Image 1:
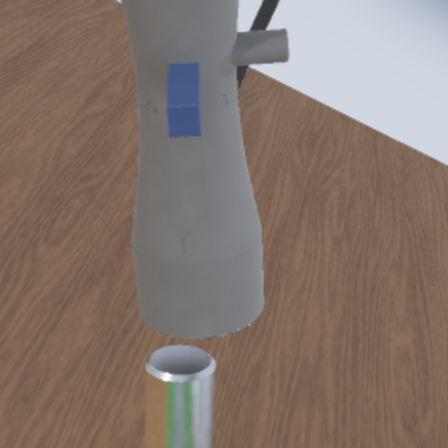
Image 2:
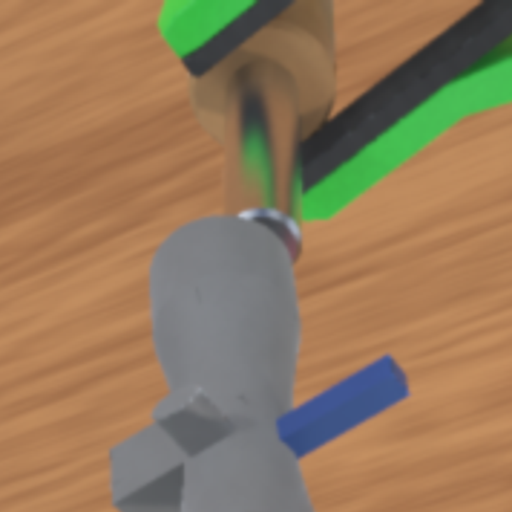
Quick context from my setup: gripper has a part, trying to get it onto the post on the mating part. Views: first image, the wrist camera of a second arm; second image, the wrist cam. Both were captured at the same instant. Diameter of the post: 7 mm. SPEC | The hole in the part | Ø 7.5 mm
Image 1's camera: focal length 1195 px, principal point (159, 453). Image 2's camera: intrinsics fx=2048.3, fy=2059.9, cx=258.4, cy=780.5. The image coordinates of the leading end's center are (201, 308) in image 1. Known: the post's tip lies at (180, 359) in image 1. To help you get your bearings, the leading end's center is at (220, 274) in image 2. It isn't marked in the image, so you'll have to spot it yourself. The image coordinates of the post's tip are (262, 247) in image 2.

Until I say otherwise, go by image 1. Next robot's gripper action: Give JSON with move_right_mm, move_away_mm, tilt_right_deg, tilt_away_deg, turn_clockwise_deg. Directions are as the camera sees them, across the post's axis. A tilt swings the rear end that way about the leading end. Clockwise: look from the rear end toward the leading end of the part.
{"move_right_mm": -1.9, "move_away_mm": -2.9, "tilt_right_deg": 5, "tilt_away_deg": 2, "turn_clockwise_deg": 0}
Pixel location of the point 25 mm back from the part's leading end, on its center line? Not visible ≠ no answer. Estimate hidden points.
(184, 51)
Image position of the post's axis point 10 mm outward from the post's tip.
(182, 265)
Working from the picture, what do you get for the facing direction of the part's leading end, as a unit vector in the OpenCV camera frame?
[0.08, 0.81, 0.58]
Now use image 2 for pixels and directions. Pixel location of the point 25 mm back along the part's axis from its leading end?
(241, 473)
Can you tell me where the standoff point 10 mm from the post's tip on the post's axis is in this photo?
(262, 315)
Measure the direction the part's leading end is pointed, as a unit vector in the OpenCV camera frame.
[-0.08, -0.76, 0.64]
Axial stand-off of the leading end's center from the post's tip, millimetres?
4.1 mm
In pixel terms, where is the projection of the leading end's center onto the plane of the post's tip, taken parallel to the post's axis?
(221, 247)
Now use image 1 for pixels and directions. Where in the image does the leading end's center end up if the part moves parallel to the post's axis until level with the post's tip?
(200, 346)
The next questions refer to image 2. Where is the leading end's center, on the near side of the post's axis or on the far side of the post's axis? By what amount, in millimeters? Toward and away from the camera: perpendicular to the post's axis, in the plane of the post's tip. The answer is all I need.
Far side, 0.1 mm
